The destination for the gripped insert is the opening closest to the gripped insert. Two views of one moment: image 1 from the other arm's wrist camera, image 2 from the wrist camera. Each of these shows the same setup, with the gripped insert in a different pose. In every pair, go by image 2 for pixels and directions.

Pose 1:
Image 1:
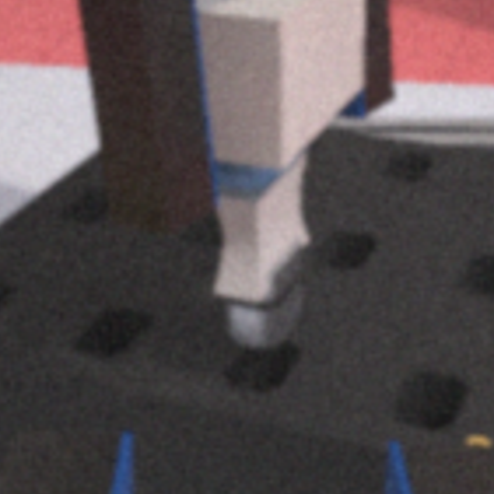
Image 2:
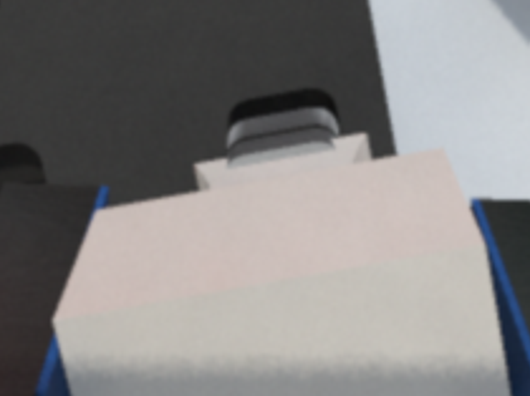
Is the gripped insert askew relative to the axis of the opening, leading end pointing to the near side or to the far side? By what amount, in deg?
0°
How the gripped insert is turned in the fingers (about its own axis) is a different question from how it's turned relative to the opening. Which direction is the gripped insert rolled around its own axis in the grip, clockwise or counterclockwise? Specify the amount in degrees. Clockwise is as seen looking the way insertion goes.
Counterclockwise, 13°
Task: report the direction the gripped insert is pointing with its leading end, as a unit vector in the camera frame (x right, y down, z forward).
[0.00, -0.18, 0.98]

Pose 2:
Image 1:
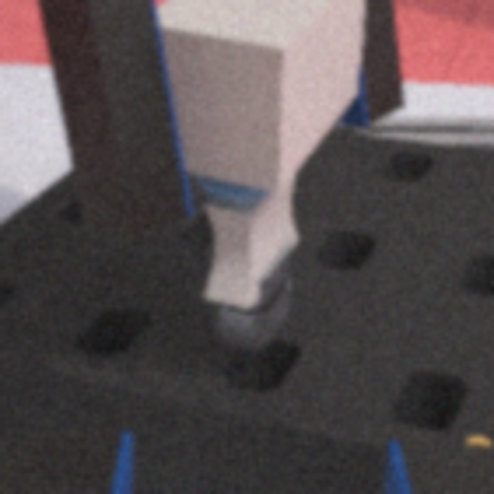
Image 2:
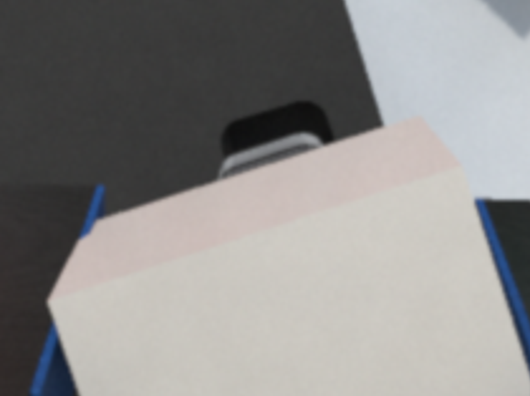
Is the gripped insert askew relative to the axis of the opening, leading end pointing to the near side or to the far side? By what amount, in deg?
Far side, 5°
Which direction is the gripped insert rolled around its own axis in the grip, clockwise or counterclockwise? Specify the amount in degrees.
Counterclockwise, 20°
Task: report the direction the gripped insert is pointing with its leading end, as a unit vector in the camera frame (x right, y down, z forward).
[-0.02, -0.04, 1.00]

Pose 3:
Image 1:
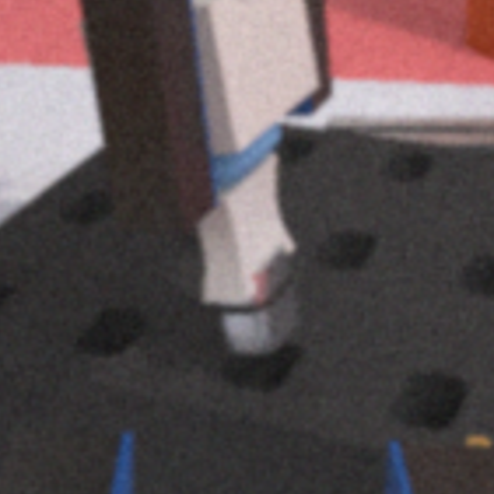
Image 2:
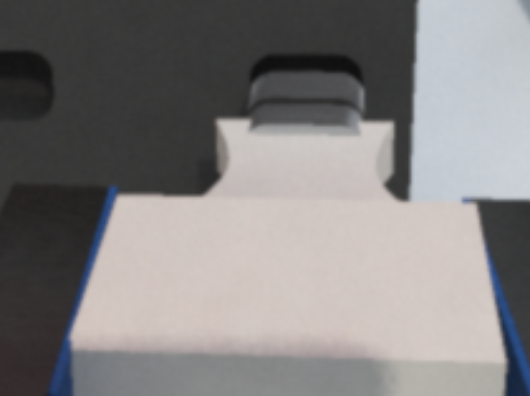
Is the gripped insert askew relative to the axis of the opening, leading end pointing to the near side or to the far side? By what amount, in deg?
Near side, 11°
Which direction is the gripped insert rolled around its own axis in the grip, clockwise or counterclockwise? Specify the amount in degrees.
Counterclockwise, 3°
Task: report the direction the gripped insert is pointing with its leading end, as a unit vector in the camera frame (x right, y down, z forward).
[0.06, -0.38, 0.92]

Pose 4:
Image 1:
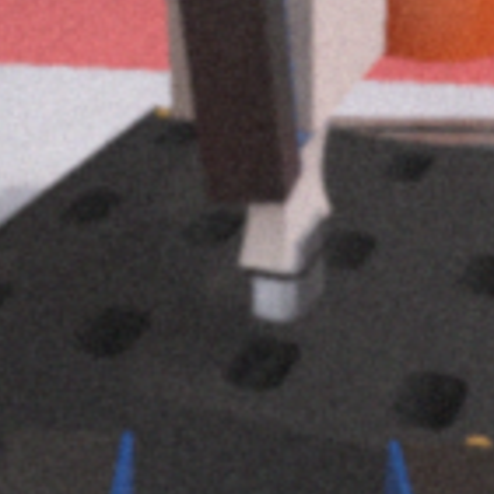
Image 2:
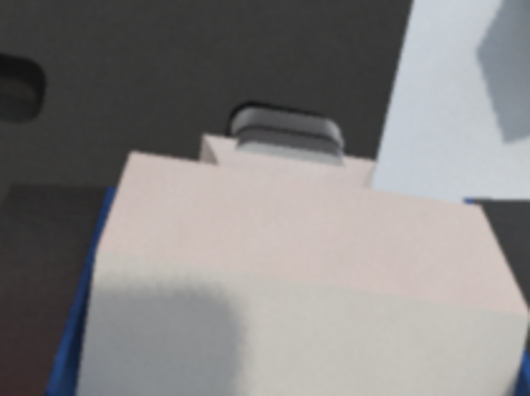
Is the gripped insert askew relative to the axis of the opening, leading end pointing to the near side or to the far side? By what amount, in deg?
0°
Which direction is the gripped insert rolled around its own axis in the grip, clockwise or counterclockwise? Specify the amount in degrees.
Clockwise, 7°
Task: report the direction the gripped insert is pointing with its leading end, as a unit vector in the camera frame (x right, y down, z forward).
[0.00, -0.19, 0.98]

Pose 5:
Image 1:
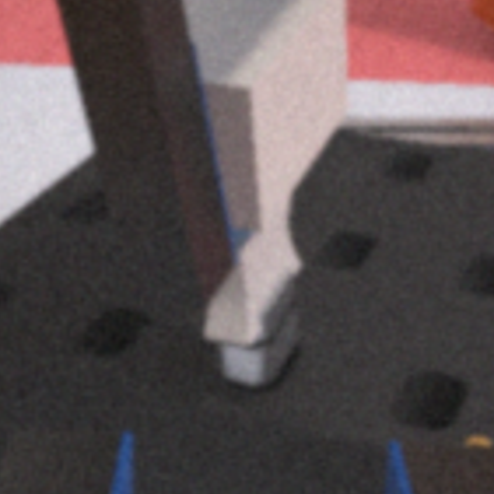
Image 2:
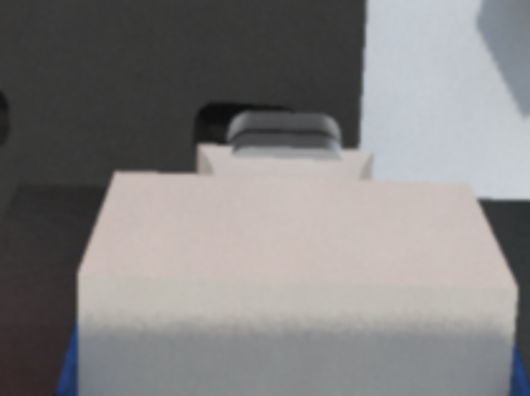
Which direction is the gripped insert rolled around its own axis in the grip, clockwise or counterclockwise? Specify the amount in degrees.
0°
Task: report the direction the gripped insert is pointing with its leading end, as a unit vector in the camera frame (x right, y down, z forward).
[0.00, -0.19, 0.98]
